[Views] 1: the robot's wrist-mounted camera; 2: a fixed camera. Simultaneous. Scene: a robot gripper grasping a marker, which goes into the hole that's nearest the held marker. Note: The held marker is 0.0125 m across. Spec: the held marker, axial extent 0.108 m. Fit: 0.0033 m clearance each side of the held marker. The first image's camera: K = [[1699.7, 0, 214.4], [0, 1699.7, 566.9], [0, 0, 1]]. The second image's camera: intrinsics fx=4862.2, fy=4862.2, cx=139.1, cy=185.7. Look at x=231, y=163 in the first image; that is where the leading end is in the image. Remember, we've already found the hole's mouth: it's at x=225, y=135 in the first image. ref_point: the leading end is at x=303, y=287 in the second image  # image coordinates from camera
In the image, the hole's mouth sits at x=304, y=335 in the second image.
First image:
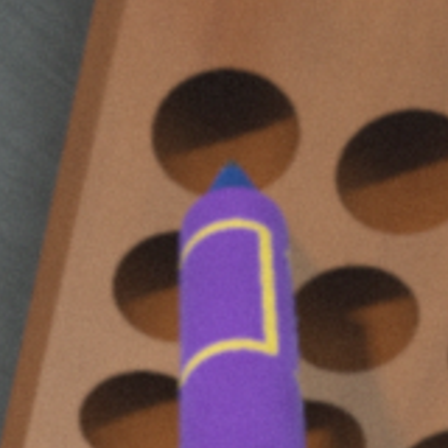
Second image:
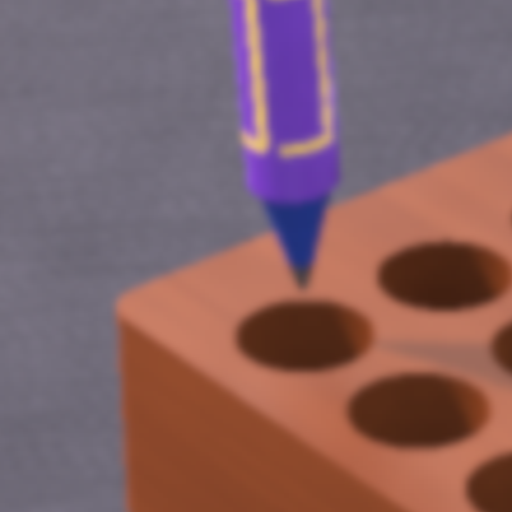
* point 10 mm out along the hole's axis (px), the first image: x=227, y=179
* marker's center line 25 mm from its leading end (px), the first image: x=235, y=274
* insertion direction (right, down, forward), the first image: [-0.02, -0.72, 0.70]
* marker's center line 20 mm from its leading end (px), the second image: x=292, y=157
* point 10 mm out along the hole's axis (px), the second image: x=302, y=272
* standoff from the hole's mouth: 7 mm
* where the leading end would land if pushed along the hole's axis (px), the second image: x=304, y=332
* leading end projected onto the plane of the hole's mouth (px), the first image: x=229, y=132

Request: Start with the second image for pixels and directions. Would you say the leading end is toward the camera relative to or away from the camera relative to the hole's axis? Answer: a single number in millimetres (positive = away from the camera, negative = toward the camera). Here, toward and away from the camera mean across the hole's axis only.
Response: 1

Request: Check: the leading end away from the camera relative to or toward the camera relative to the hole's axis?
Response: away

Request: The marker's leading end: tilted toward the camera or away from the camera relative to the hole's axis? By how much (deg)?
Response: 1° toward

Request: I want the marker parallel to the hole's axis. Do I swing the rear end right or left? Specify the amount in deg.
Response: 3° right

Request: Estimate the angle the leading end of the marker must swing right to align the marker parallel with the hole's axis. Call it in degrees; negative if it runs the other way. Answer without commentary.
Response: -3

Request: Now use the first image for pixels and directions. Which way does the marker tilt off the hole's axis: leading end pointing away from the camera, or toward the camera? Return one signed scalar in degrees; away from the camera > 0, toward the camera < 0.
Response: 3

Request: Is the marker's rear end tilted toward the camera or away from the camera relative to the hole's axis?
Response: toward

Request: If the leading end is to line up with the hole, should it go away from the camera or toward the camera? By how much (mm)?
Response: 0 mm
